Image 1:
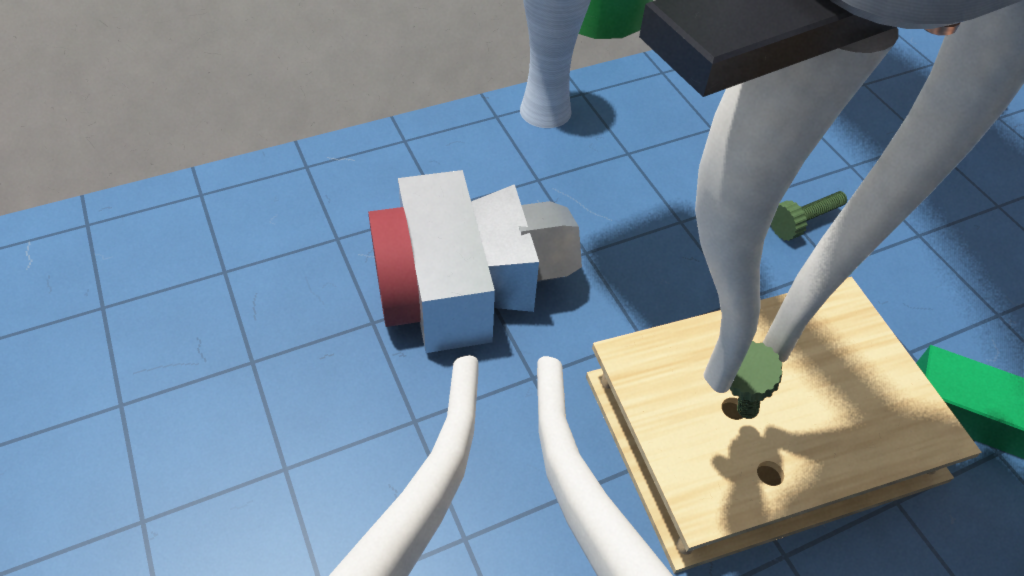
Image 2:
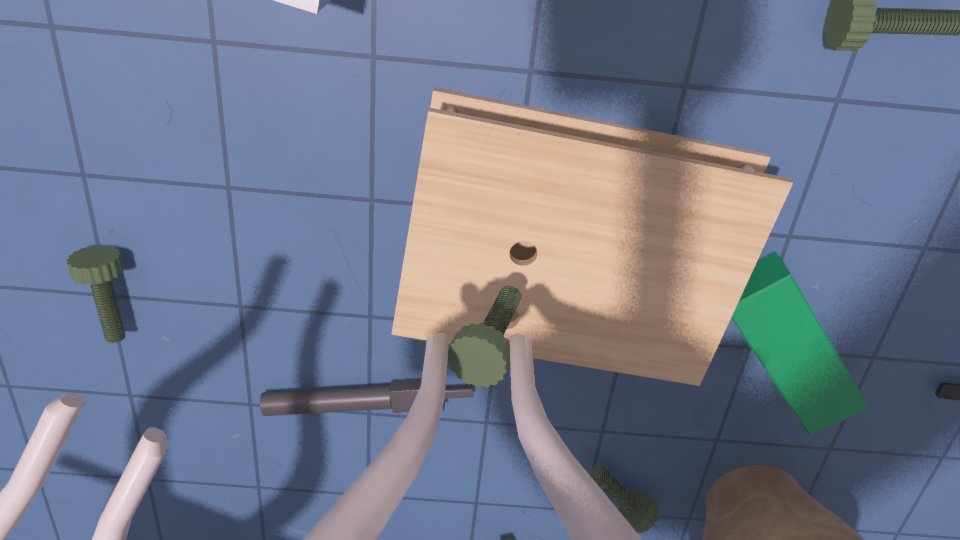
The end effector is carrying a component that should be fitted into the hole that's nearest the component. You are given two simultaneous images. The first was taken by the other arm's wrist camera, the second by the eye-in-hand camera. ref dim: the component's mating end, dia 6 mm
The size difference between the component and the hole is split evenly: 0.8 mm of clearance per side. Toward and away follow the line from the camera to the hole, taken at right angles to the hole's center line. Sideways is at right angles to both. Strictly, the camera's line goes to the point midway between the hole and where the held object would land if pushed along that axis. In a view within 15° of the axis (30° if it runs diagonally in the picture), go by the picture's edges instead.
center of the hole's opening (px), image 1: (734, 408)
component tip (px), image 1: (748, 409)
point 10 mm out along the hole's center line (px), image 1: (743, 391)
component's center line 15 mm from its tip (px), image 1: (750, 389)
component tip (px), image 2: (511, 294)
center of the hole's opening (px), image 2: (523, 253)
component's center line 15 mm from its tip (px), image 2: (494, 326)
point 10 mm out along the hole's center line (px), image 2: (524, 272)
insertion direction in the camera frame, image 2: [0.01, -0.51, 0.86]
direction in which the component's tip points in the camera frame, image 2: [0.30, -0.49, 0.82]
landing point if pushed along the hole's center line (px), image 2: (510, 272)
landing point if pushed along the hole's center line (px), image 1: (737, 429)
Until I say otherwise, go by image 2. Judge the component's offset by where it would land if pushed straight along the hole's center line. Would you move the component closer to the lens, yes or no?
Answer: Yes
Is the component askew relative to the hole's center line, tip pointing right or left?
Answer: right
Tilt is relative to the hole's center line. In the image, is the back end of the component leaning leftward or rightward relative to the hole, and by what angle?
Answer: Leftward, 17°
